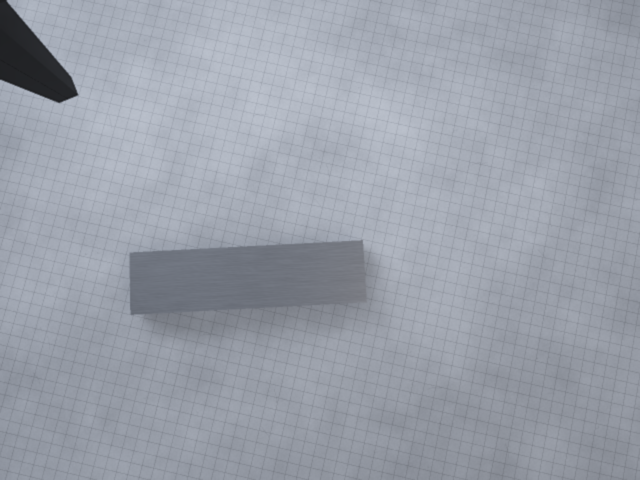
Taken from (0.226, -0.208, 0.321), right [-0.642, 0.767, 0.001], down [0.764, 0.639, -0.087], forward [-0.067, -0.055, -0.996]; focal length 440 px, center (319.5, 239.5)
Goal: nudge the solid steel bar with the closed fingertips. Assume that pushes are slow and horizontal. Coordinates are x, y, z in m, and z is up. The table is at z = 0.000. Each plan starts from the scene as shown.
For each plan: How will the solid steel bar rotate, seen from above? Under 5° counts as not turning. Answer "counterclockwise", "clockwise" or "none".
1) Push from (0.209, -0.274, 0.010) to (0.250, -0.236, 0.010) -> clockwise
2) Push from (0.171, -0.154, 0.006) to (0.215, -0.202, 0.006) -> none
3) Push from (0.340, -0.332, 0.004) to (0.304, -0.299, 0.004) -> none
